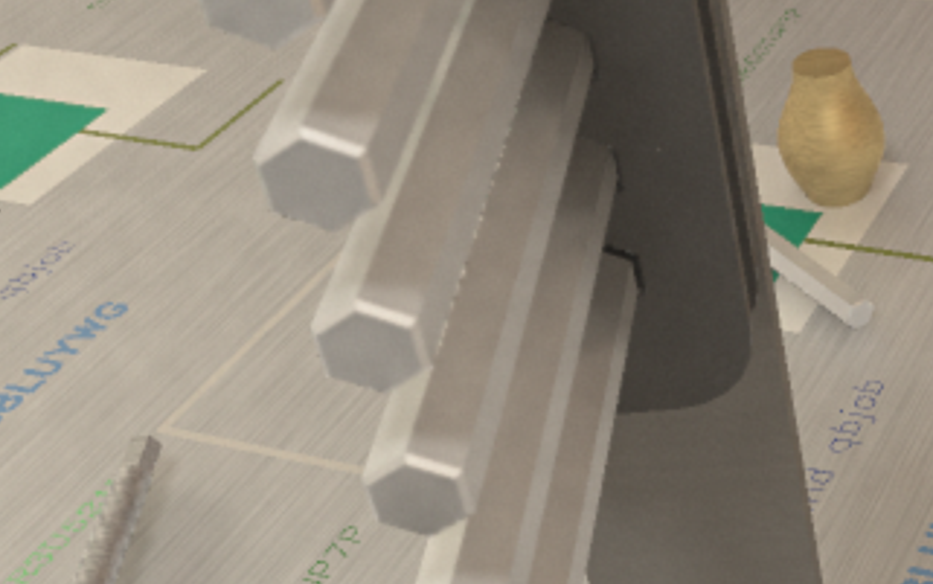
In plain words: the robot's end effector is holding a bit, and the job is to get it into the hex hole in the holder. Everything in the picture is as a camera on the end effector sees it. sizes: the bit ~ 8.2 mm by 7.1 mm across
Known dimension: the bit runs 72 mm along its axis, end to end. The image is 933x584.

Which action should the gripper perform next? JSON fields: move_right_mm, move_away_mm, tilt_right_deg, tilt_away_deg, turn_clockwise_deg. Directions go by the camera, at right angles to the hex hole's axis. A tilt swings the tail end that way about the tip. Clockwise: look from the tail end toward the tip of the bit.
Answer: {"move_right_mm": 0.0, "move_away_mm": 0.2, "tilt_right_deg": 0, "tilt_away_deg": 0, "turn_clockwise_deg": 0}
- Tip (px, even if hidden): (601, 276)
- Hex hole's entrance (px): (601, 277)
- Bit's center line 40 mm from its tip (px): (542, 550)
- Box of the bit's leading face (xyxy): [570, 251, 632, 301]
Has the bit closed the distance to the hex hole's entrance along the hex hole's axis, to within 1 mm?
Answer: Yes
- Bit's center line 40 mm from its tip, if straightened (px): (542, 550)
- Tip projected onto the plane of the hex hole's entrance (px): (601, 276)
